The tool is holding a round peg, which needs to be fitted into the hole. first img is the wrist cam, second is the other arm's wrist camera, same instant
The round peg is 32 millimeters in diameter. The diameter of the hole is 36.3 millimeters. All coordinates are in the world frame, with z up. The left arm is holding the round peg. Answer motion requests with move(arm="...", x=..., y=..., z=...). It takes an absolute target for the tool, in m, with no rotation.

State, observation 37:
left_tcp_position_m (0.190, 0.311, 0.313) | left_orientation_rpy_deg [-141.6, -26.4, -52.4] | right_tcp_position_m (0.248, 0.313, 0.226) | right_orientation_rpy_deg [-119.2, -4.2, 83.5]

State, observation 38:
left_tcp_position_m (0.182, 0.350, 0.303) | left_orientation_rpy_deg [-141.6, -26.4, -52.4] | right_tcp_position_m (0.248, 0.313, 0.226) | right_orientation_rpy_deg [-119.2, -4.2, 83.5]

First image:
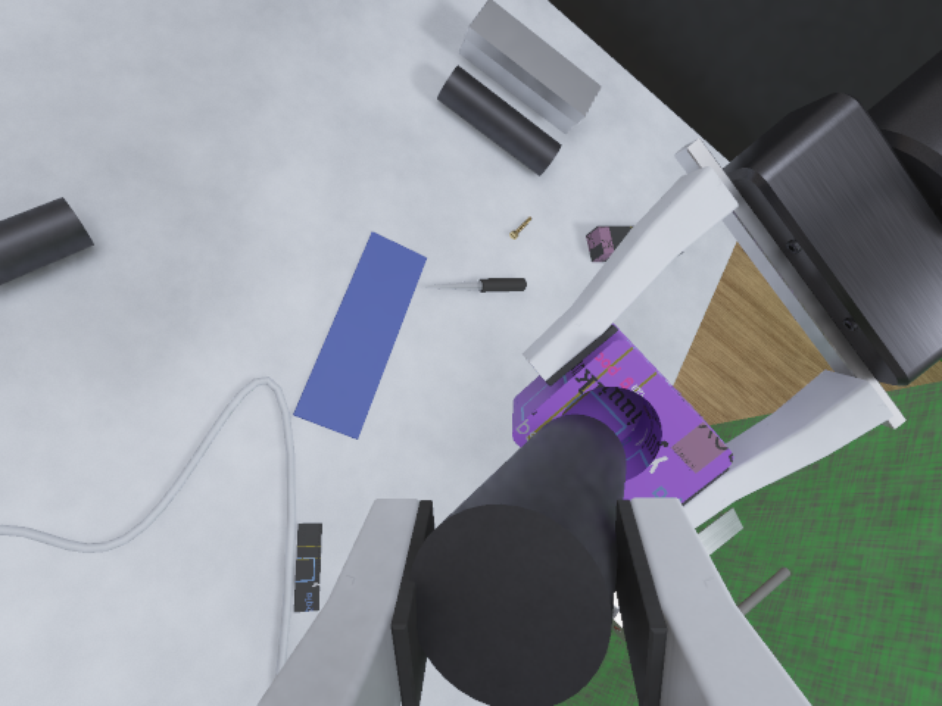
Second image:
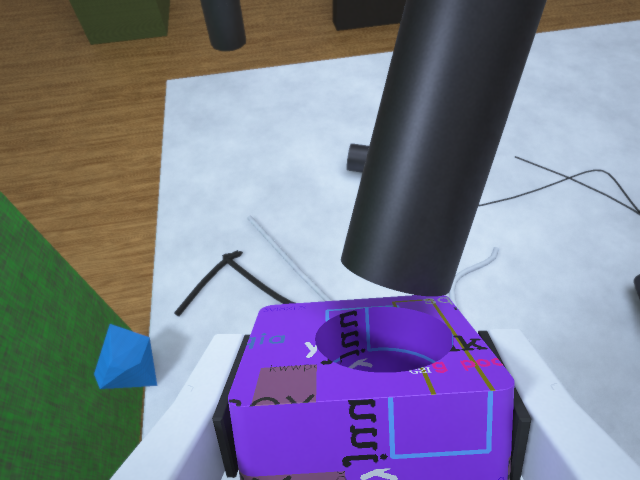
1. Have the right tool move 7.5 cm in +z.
move(arm="right", x=0.248, y=0.313, z=0.301)
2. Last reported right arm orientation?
[-119.2, -4.2, 83.5]
